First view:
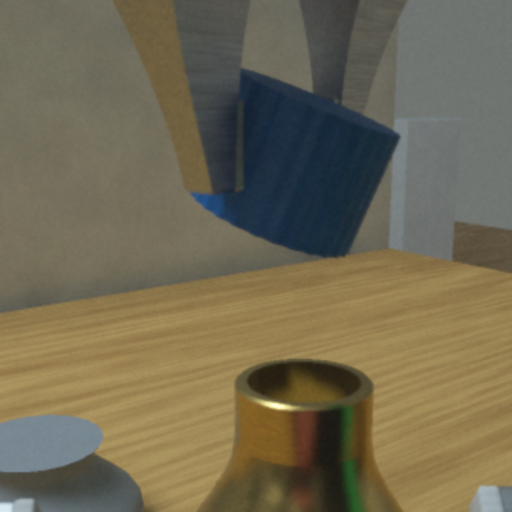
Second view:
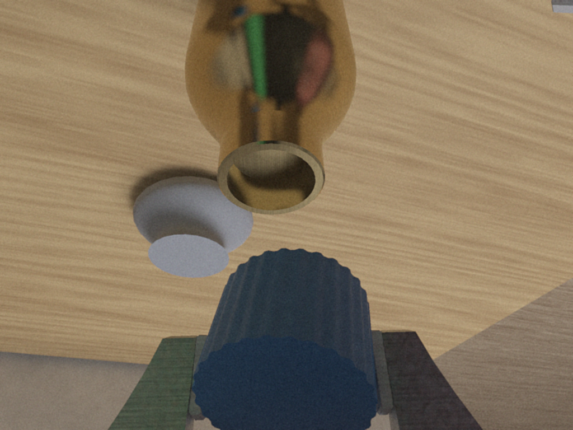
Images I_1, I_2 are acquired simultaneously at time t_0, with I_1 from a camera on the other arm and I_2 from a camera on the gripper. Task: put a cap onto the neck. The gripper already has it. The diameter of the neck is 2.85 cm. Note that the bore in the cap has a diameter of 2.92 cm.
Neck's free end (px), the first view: (303, 380)
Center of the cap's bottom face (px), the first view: (269, 219)
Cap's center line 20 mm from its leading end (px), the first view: (309, 121)
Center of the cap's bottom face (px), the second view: (294, 307)
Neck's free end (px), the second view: (271, 182)
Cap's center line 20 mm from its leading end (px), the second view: (285, 383)
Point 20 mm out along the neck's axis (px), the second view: (271, 245)
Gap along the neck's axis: 33.5 mm
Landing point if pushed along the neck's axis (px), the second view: (290, 195)
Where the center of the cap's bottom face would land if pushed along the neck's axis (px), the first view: (268, 383)
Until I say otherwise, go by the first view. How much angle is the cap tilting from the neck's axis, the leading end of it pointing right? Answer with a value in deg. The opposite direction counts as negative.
-22
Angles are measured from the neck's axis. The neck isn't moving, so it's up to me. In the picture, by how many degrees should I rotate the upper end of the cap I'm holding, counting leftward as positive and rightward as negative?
22°
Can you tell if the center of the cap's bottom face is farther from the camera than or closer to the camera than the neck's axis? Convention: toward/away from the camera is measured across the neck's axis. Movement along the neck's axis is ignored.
Closer
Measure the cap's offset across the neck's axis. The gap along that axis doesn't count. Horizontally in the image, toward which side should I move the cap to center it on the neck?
The right.
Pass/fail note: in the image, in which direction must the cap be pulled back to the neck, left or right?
Right
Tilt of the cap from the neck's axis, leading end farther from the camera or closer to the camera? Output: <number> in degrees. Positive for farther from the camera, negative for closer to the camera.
4
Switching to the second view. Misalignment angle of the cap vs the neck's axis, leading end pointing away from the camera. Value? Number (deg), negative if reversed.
21
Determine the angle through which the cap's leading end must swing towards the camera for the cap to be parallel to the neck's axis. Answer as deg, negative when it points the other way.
21
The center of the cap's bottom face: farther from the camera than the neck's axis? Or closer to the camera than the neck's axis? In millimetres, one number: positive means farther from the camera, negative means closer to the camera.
5.3
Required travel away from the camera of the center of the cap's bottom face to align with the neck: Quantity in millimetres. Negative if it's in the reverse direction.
-5.3
